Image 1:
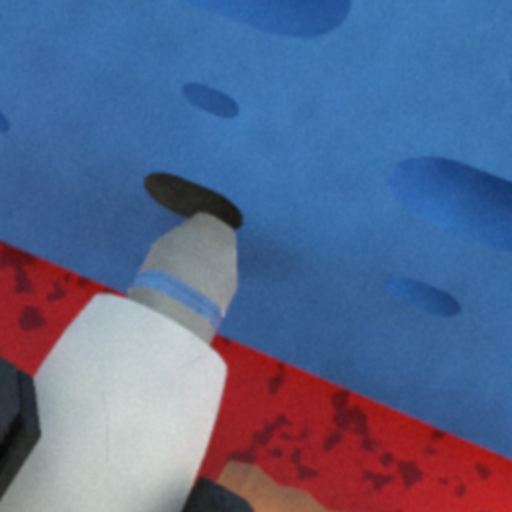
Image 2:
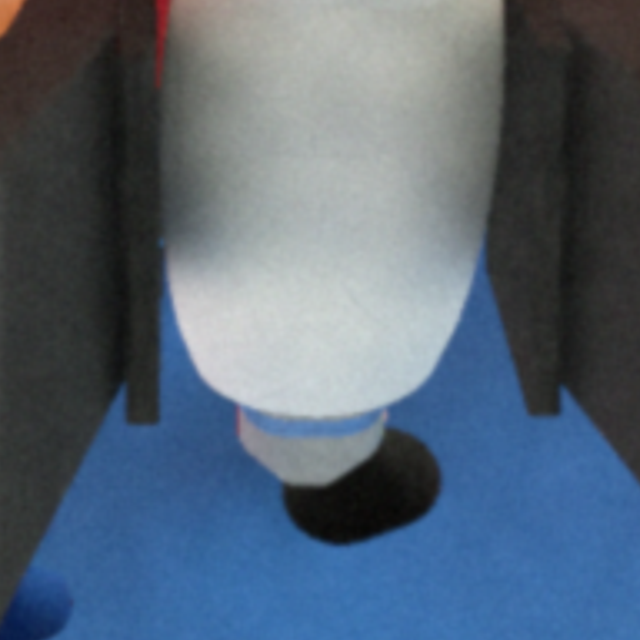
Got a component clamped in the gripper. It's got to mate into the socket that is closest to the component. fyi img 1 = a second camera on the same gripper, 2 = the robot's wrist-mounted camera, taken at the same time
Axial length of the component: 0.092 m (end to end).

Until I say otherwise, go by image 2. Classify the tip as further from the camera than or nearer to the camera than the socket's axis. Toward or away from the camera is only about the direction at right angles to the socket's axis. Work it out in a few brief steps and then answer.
Image 2: tip at (307, 463), socket at (361, 485)
Image 1: tip at (214, 225), socket at (193, 201)
Let g be the gap along the axis, d the offset away from image 2's camera, and s the offset to the right in image 2
s ≈ -4.1 mm
In image 2 it looks 1.2 mm out along the axis: 0.52 g + 0.86 d + 0.02 s = 1.2
In image 1 it looks 1.3 mm out along the axis: 0.89 g + 0.43 d - 0.14 s = 1.3
Solving: g = 0.1 mm, d = 1.4 mm
Answer: Further
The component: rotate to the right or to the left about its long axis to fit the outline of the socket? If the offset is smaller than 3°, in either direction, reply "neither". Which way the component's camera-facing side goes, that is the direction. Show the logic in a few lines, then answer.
Across its tip, its midline runs from (273, 464) to (342, 463)
Matched to the socket, that would run from (276, 475) to (339, 452)
So it's rolled about 21° to the left
Answer: Right
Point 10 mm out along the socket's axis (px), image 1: (156, 275)
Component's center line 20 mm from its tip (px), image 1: (141, 373)
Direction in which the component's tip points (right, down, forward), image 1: [0.44, -0.85, 0.28]
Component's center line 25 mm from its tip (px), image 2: (320, 267)
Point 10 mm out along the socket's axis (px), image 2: (367, 411)
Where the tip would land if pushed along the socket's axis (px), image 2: (307, 465)
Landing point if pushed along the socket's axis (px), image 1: (215, 224)
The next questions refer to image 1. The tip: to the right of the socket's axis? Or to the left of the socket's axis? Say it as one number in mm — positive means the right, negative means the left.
3.4
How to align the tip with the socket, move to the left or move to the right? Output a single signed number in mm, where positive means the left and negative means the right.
3.4
